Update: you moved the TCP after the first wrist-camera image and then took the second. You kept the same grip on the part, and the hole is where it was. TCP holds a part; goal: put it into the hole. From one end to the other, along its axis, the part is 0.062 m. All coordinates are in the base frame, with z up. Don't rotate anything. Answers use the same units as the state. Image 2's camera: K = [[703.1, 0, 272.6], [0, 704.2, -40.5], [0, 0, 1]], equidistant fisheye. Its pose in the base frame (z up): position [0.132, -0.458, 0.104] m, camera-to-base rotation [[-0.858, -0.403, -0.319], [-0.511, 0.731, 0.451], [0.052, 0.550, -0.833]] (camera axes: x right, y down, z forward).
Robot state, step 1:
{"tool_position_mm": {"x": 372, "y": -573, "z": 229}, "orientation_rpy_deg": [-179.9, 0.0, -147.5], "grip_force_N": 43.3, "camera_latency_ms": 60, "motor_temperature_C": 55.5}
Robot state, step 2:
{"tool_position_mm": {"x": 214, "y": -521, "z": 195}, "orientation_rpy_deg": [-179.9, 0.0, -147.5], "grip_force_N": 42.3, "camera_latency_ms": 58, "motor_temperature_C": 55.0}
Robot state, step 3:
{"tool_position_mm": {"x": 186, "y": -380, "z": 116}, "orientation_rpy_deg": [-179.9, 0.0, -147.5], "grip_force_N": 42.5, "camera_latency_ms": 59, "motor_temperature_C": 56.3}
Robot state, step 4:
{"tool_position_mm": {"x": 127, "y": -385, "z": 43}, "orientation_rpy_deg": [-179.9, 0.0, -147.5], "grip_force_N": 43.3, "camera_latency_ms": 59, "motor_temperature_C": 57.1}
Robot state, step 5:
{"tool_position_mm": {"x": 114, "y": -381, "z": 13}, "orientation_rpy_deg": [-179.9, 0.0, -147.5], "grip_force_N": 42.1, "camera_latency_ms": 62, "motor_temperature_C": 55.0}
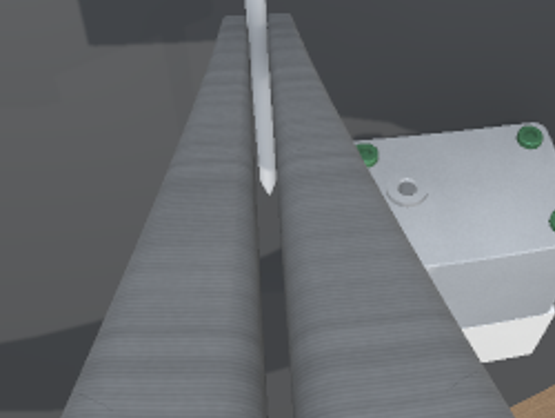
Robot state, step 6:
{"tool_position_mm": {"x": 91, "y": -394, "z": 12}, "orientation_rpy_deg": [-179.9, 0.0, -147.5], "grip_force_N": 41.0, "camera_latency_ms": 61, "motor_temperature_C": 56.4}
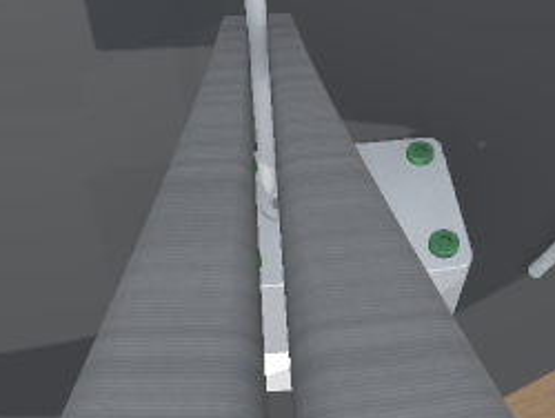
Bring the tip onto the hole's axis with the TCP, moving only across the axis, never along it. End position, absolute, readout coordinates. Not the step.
{"x": 89, "y": -395, "z": 13}
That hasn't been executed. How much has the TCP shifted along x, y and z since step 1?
{"x": -281, "y": 179, "z": -217}
